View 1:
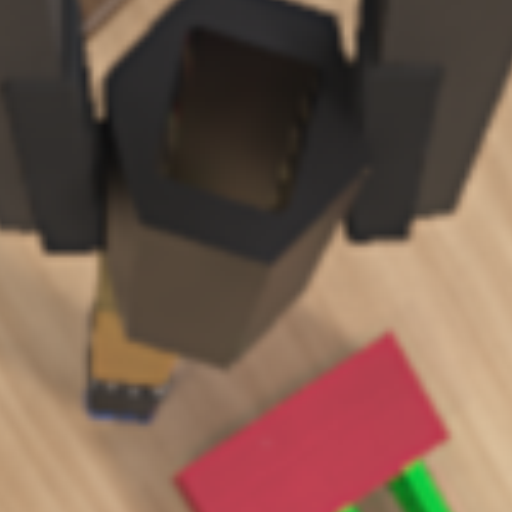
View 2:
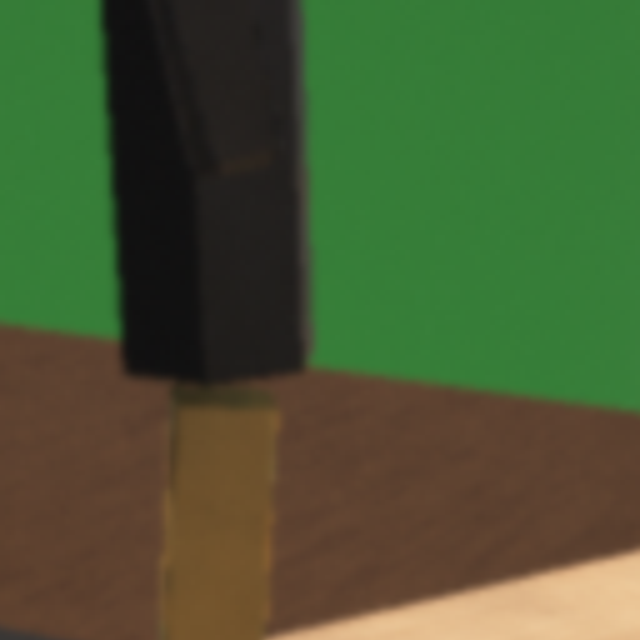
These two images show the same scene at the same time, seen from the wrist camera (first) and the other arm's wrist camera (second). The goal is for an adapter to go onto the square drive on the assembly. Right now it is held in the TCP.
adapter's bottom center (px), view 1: (201, 261)
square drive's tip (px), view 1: (150, 261)
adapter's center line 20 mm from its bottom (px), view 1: (217, 197)
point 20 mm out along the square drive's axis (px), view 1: (159, 222)
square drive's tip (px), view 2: (222, 397)
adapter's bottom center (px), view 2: (220, 365)
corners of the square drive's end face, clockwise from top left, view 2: (169, 385), (271, 389), (278, 410), (172, 407)
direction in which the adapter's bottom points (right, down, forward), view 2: [0.05, 0.94, 0.33]
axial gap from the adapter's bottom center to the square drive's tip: 2.1 mm
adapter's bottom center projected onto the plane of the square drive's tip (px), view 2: (219, 387)
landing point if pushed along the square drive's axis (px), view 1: (199, 265)
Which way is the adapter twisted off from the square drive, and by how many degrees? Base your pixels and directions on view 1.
Clockwise, 10°
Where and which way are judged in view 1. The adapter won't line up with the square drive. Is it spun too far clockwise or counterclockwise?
It's spun 10° too far clockwise.
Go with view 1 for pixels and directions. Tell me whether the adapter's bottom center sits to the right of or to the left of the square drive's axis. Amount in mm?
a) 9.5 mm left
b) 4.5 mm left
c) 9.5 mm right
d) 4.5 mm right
d
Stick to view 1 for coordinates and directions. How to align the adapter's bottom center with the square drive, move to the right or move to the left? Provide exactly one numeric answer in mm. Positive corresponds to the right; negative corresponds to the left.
-4.5
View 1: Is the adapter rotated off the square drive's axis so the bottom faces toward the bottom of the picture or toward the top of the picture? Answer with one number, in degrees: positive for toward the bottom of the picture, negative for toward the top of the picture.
+5
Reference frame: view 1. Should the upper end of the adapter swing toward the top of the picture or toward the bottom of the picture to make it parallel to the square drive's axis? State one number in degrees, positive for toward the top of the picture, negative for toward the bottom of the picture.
-5
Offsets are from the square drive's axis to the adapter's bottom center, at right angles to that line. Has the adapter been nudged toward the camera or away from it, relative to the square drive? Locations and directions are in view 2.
Away from it
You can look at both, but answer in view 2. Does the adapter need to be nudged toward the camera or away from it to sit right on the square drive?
Toward it
